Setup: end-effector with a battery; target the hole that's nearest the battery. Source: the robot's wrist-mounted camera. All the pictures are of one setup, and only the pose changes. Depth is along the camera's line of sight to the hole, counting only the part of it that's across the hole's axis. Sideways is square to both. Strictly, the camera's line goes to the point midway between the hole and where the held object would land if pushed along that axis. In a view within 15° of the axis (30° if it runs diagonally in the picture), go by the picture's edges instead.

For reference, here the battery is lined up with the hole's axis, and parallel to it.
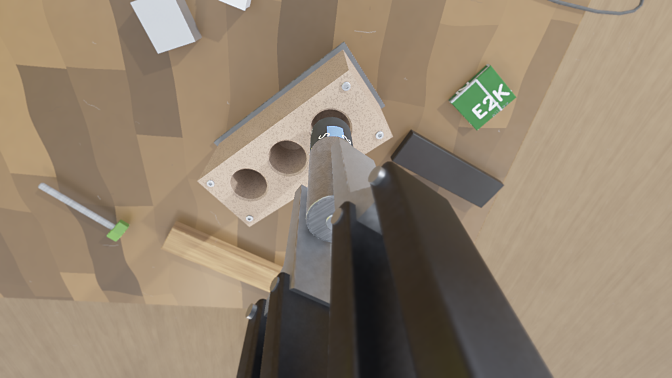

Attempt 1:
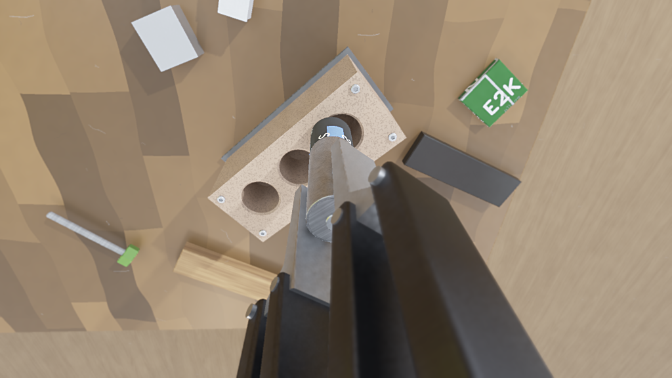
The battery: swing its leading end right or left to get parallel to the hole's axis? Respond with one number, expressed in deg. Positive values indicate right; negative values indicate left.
-2

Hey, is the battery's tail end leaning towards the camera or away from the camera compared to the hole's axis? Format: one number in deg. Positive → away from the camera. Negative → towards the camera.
2

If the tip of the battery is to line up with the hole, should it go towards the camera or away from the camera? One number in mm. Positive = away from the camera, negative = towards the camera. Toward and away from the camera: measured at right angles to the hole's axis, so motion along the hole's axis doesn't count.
0.9
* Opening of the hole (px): [341, 134]
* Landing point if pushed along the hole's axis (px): [330, 134]
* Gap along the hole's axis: 1.4 mm

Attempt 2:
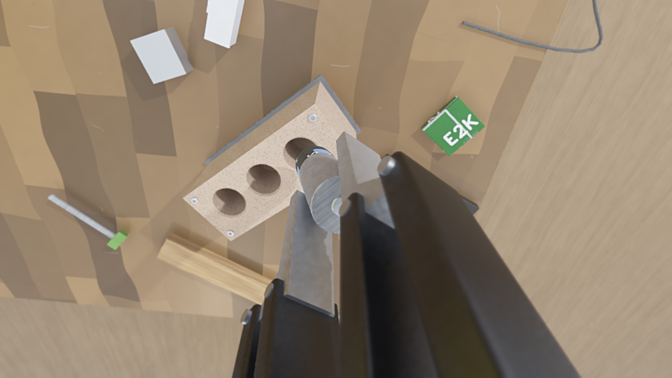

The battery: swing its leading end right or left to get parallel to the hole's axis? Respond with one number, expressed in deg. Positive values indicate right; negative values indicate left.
8

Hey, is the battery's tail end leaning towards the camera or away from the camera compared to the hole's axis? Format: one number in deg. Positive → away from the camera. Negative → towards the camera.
-18

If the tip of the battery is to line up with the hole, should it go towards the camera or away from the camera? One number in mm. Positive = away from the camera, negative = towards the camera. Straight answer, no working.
5.2
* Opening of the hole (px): [301, 155]
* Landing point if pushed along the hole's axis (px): [317, 150]
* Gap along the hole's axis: 19.0 mm

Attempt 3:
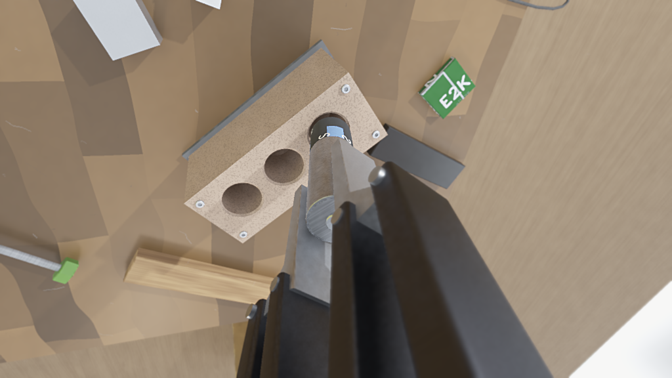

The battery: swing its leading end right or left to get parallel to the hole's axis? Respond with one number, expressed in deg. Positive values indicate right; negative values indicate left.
-12

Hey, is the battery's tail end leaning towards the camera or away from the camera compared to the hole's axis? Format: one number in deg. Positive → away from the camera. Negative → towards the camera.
-10
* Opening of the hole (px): [329, 133]
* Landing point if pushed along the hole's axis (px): [329, 133]
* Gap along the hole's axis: 3.3 mm
